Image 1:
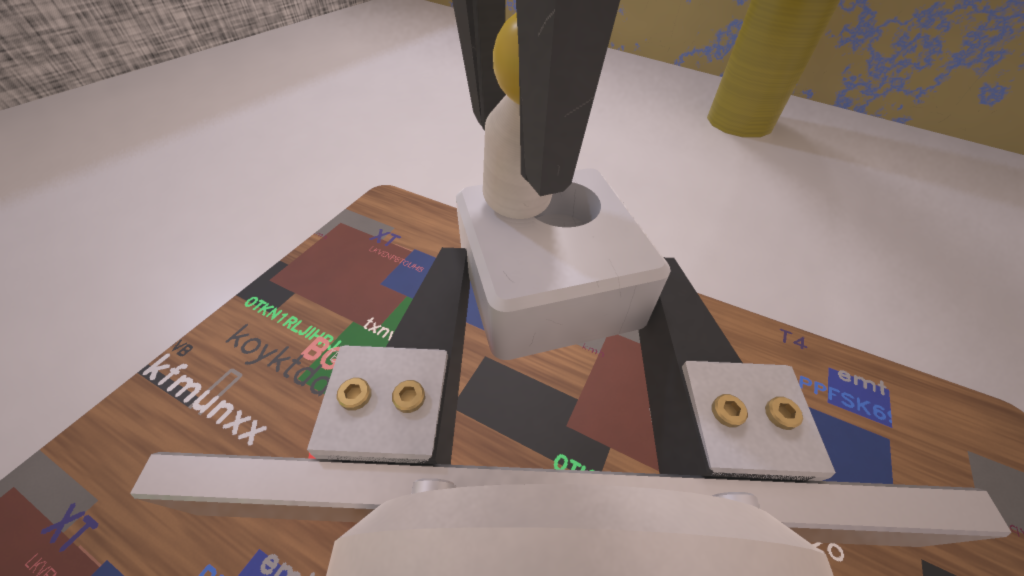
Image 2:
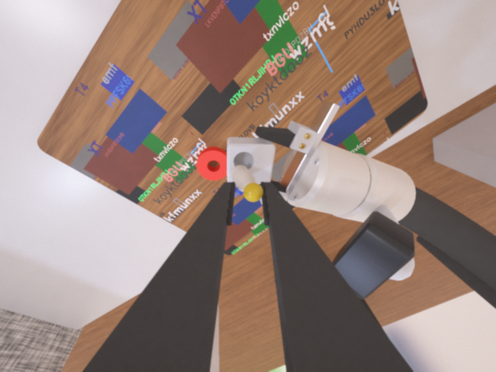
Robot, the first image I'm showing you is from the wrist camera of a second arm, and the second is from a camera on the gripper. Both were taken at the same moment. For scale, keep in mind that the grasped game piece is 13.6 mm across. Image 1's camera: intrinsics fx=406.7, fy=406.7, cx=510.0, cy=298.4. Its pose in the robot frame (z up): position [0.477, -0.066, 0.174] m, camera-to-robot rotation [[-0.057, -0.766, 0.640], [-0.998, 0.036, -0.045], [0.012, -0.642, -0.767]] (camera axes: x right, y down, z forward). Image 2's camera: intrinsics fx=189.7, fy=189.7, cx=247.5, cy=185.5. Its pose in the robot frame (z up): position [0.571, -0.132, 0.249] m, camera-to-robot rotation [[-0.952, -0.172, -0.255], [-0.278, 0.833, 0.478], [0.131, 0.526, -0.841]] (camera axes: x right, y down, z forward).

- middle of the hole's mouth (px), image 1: (563, 202)
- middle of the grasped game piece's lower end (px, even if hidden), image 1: (517, 192)
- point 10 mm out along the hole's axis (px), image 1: (569, 156)
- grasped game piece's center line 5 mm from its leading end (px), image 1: (519, 174)
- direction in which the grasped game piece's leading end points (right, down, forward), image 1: [-0.09, 0.44, 0.89]
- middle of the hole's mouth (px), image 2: (243, 161)
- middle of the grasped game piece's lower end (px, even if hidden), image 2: (238, 173)
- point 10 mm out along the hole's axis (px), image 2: (245, 167)
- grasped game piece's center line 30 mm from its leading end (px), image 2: (255, 194)
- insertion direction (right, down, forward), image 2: [-0.13, -0.53, 0.84]
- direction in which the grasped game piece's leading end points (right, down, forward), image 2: [-0.37, -0.50, 0.79]
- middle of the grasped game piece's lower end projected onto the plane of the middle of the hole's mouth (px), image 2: (238, 172)
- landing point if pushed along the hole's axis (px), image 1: (516, 199)
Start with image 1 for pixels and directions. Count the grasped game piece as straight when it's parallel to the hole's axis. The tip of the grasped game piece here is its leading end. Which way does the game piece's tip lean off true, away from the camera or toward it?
Away
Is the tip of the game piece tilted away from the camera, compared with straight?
Yes
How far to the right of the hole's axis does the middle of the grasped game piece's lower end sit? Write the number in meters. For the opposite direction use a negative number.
-0.0092
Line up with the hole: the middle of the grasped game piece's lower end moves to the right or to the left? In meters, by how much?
right, 0.0092 m
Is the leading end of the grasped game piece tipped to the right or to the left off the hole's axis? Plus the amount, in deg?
left, 6°
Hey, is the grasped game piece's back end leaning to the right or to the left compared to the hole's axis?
right
